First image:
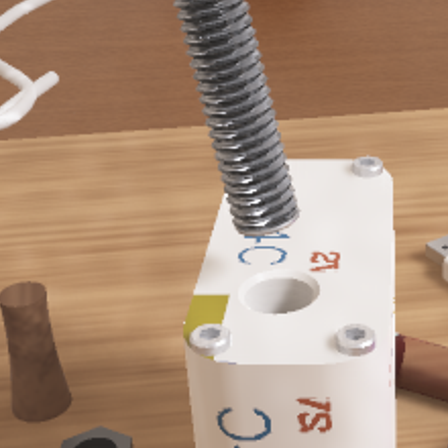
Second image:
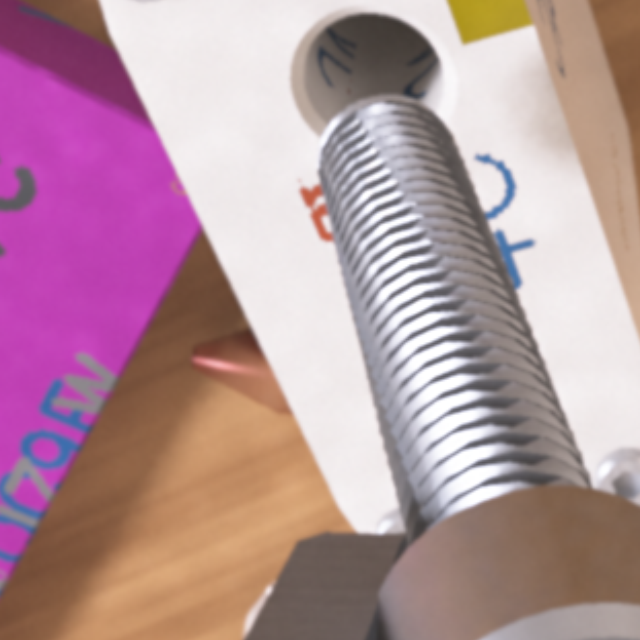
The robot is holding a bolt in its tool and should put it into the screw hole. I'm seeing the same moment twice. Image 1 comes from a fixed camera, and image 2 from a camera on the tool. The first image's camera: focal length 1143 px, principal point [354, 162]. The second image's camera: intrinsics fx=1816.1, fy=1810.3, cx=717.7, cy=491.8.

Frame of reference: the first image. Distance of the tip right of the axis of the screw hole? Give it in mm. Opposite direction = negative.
-1.2
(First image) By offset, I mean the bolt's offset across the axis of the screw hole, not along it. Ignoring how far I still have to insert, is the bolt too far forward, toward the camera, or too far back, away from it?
It's too far back.
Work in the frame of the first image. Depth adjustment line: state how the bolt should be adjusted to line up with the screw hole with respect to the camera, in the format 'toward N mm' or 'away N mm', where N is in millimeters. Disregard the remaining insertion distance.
toward 1.7 mm
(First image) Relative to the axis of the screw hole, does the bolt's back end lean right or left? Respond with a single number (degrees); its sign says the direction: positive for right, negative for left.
-10
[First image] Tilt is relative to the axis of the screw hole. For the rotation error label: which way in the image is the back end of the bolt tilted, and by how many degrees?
Left, 10°
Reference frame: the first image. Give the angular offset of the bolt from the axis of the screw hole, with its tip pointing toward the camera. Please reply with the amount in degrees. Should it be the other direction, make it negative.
5
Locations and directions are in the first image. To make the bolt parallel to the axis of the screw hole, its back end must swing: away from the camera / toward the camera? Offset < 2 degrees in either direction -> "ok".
Toward
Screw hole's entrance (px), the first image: [279, 291]
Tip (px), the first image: [267, 221]
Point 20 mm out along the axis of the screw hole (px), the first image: [272, 191]
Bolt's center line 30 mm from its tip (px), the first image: [225, 59]
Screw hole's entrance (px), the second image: [373, 84]
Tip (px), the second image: [386, 158]
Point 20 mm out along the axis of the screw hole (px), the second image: [358, 183]
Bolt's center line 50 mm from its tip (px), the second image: [496, 499]
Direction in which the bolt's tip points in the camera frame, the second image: [-0.28, -0.57, 0.78]
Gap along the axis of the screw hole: 13.2 mm
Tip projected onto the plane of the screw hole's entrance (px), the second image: [394, 94]
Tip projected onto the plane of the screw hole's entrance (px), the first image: [272, 286]
